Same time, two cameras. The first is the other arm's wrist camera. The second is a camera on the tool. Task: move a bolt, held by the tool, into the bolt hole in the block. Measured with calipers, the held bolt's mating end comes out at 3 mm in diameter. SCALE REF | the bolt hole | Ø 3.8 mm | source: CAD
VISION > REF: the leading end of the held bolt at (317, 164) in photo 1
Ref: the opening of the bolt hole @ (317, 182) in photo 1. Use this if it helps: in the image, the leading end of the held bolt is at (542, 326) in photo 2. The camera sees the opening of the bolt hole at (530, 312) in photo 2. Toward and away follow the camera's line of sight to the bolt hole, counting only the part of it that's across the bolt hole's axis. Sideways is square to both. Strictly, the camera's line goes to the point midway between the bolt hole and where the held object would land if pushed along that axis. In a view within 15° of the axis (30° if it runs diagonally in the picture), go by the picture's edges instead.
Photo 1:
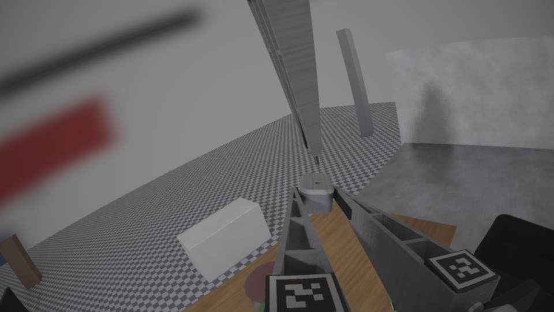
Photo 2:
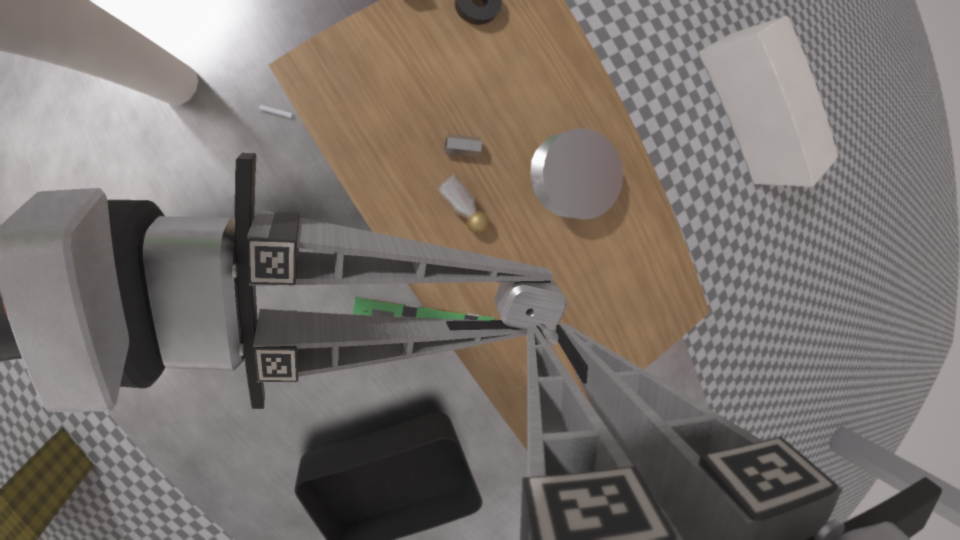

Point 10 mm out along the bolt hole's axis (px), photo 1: (318, 167)
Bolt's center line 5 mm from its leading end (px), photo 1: (316, 157)
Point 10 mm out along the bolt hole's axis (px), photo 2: (536, 324)
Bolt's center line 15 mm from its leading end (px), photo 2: (549, 337)
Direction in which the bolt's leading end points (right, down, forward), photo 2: [-0.02, -0.17, 0.99]
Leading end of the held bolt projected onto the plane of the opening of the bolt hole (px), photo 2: (534, 312)
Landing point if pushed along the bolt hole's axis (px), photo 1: (316, 181)

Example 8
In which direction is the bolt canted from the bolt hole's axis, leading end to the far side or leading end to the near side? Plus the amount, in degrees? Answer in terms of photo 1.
Far side, 14°

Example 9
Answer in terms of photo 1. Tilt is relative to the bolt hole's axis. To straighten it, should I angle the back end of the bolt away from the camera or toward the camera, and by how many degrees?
Away from the camera, 14 degrees

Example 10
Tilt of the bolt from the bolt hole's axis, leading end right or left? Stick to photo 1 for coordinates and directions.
Right

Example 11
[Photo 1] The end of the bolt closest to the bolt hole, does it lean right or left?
It leans right.

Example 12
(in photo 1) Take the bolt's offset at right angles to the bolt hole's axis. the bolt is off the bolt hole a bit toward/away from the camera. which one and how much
away, 1.9 mm

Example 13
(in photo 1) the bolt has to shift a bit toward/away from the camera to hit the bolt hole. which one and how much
toward, 1.9 mm

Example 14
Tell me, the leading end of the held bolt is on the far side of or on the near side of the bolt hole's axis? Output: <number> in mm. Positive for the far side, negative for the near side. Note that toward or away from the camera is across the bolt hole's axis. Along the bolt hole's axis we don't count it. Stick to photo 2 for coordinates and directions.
1.0

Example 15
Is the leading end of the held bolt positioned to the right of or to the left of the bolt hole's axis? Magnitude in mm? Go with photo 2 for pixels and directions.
Right, 1.8 mm

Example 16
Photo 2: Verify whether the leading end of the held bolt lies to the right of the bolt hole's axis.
Yes
